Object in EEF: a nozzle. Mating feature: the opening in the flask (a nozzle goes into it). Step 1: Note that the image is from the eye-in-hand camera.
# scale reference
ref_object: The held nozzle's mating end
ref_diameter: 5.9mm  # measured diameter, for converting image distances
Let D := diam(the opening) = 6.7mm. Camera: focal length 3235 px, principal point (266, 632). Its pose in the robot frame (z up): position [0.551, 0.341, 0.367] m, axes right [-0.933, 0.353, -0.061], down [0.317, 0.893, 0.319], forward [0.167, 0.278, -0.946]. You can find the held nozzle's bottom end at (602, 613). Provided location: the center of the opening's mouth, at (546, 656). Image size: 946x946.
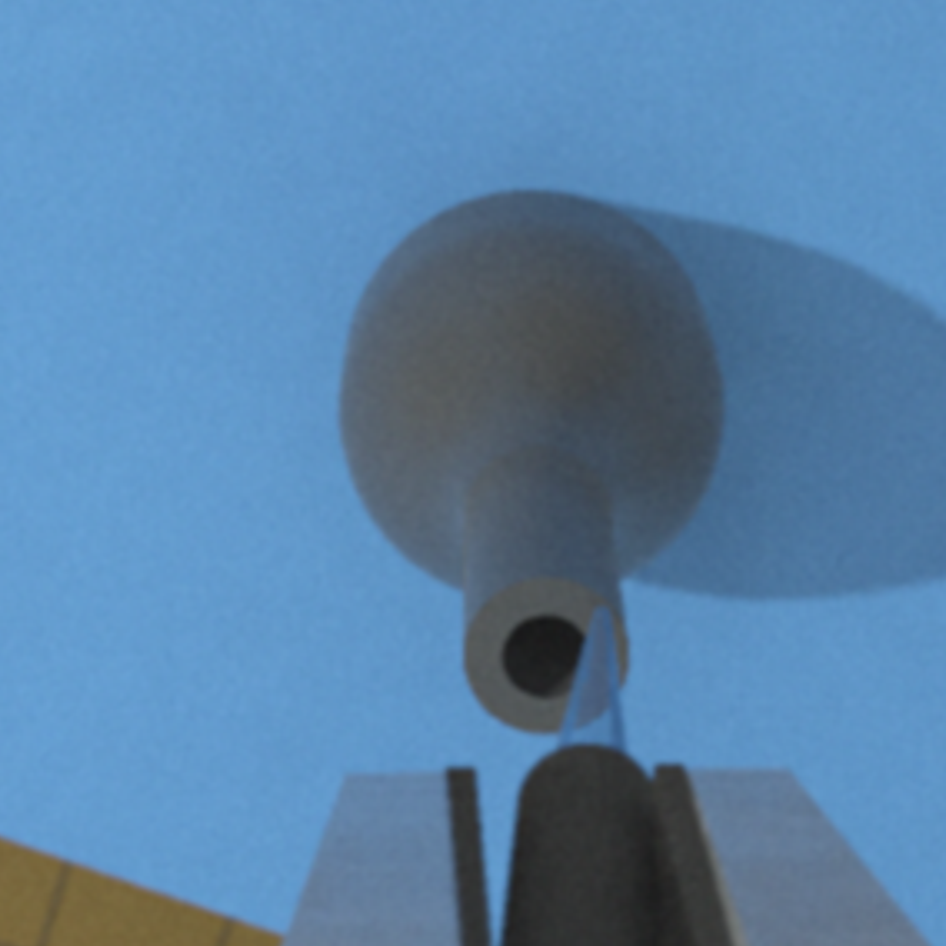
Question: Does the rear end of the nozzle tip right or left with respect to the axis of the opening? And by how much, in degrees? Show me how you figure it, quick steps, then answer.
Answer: Tip at (602, 613)
50 mm back along its center line: (581, 892)
If it were straight, that would be at (633, 877)
The difference has a component of 52.5 px left
At about 16.89 px/mm, that's 52.5 / 16.89 = 3.1 mm
Its rear end leans asin(3.1 / 50) = 4° that way, so its tip points right
=> 4° left
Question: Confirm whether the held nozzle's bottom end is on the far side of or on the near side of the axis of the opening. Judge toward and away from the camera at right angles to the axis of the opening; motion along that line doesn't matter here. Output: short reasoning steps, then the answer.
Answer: Tip at (602, 613), opening at (546, 656)
Gap along the axis ≈ 1.1 mm
Pushed straight in, it lands at (601, 608)
Its miss has a component of 43.0 px to the near side
Scale that way ≈ 12.7 px/mm
Offset = 43.0 / 12.7 = 3.4 mm
=> Near side
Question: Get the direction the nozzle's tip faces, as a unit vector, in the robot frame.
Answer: [-0.06, 0.00, -1.00]
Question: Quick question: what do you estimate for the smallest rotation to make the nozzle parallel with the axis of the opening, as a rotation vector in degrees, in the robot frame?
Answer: [0, -4, 0]
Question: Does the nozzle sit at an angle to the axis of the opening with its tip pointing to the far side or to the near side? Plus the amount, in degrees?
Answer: 1° to the near side
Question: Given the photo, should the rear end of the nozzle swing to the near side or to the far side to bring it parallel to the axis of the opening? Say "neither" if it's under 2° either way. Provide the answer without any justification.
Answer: neither
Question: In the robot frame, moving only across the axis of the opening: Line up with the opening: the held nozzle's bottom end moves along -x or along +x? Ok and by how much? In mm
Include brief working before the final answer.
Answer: Move right ≈ -4.4 mm, along [-0.97, 0.24, 0.00]
Move to the far side ≈ 3.4 mm, along [0.24, 0.97, 0.00]
x: -4.4 × -0.97 + 3.4 × 0.24 = 5.1 mm
=> 5.1 mm +x
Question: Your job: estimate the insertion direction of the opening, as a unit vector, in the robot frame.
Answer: [0.00, 0.00, -1.00]
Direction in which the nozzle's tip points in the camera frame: [0.12, -0.34, 0.93]
